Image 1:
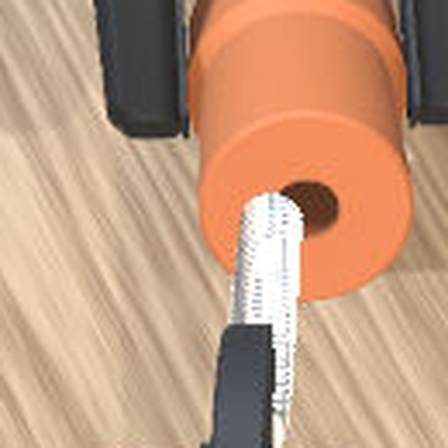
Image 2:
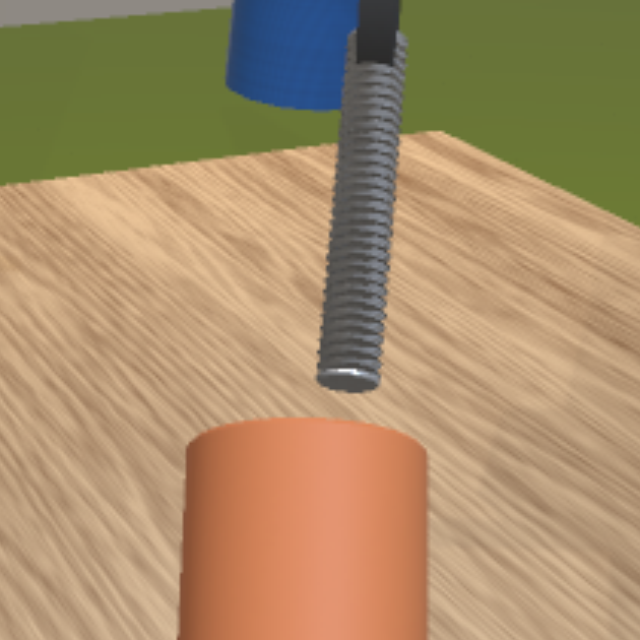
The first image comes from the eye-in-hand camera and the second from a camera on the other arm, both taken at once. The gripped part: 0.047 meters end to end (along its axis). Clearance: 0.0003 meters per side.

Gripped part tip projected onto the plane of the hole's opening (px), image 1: (270, 191)
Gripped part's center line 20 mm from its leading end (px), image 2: (368, 140)
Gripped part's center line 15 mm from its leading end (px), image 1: (261, 319)

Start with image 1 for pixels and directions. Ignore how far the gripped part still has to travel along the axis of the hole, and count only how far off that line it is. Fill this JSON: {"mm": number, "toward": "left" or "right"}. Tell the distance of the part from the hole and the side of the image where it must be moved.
{"mm": 2.9, "toward": "right"}

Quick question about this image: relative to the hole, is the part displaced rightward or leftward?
It's displaced leftward.

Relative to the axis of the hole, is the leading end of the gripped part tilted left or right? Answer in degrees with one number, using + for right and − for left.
+4

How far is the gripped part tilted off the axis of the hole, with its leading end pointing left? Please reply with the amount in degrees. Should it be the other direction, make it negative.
-4
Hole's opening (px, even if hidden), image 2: (307, 449)
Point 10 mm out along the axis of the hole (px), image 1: (311, 272)
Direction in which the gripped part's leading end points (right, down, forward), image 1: [0.08, -0.38, 0.92]
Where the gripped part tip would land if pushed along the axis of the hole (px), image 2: (346, 443)
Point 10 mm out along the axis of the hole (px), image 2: (310, 322)
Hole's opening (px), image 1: (306, 210)
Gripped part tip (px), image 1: (271, 219)

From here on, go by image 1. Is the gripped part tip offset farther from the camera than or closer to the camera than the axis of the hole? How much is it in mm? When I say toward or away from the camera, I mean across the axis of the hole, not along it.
1.9 mm closer

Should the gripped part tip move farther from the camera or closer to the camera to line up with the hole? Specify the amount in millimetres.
1.9 mm farther
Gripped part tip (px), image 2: (347, 383)

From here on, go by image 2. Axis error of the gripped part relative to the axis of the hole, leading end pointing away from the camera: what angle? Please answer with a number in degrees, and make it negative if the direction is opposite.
0
